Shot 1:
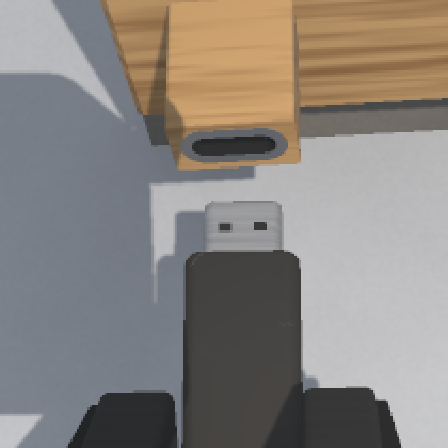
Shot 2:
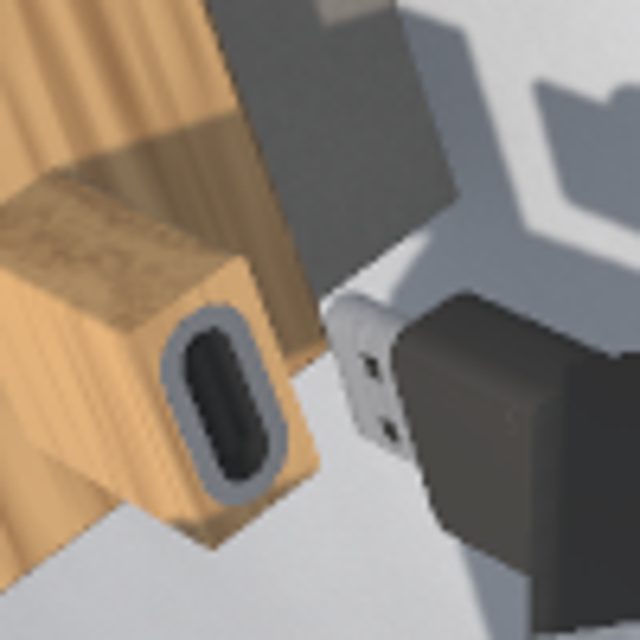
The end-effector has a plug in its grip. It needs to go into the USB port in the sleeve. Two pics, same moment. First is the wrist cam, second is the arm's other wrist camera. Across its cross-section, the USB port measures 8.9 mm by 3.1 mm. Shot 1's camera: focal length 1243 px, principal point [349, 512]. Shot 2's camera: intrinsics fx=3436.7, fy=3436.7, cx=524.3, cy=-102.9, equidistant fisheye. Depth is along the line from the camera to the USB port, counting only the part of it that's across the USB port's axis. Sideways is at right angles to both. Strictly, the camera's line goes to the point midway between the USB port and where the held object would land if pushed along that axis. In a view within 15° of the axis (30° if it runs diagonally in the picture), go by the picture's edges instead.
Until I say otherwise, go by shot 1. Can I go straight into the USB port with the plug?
Not yet. Roll the plug 4° counterclockwise, as seen from its tail end. Shift the plug 1 mm left and 5 mm to the near side. Then guide it straight in.
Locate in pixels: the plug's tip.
[243, 206]
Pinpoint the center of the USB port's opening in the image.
[234, 145]
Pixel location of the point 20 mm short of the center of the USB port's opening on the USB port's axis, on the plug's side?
[233, 317]
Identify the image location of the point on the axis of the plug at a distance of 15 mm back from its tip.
[243, 331]
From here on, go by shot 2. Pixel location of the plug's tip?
[357, 363]
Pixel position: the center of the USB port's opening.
[225, 406]
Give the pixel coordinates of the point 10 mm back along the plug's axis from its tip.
[495, 432]
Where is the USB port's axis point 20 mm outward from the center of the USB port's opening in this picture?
[500, 553]
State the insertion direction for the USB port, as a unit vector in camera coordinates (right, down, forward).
[-0.66, -0.21, 0.73]
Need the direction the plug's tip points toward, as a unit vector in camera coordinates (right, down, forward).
[-0.66, -0.21, 0.73]
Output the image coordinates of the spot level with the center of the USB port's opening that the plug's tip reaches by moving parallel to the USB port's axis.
[308, 339]
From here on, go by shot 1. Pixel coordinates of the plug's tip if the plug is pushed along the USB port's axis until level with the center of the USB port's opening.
[243, 175]
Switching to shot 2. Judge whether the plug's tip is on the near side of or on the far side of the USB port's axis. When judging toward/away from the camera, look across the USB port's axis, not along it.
far side
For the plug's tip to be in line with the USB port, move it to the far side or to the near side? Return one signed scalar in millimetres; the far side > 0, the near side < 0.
-3
